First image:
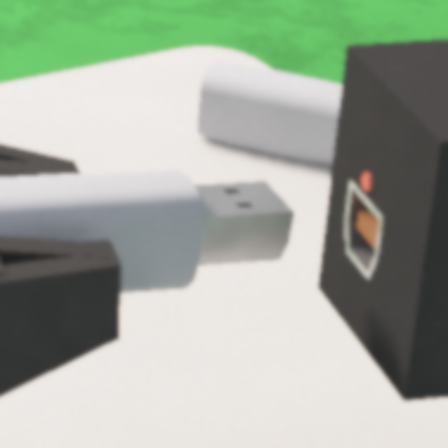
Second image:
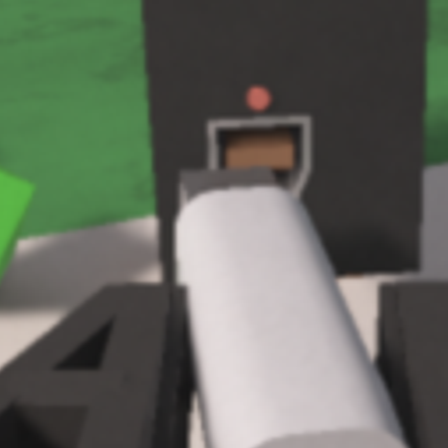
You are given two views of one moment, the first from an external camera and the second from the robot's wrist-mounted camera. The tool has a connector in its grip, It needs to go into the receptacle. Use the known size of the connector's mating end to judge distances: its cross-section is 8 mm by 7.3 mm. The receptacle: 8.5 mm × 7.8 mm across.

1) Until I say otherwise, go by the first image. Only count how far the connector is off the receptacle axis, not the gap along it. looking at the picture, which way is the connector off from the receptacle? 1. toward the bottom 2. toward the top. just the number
2
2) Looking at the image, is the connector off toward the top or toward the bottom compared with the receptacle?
It's off toward the top of the image.
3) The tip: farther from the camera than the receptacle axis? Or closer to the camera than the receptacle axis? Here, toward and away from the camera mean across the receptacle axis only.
Farther
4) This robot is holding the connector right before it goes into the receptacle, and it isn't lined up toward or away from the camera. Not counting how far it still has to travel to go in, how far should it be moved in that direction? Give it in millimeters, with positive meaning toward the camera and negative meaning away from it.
+3.2 mm
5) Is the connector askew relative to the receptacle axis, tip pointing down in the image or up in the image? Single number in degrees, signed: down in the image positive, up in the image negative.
1
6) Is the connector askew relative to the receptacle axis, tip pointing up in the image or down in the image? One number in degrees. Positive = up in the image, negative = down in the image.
-1
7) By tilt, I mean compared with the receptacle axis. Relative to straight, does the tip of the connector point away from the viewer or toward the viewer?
away
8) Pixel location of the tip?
[276, 222]
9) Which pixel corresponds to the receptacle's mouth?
[362, 232]
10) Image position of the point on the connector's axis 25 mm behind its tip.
[82, 235]
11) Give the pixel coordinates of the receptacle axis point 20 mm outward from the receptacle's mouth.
[202, 244]
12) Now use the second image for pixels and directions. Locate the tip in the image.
[225, 205]
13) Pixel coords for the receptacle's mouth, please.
[260, 161]
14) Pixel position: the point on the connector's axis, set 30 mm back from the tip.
[276, 374]
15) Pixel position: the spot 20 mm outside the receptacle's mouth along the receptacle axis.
[275, 260]
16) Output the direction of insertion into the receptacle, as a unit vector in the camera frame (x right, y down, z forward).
[-0.07, -0.45, 0.89]
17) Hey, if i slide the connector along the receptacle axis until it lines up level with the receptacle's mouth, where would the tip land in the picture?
[222, 162]
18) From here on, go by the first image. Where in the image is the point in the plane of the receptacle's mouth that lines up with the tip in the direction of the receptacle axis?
[350, 216]
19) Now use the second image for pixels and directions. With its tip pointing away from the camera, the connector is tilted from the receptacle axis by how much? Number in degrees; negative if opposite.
3
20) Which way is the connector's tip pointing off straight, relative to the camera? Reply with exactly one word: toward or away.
away
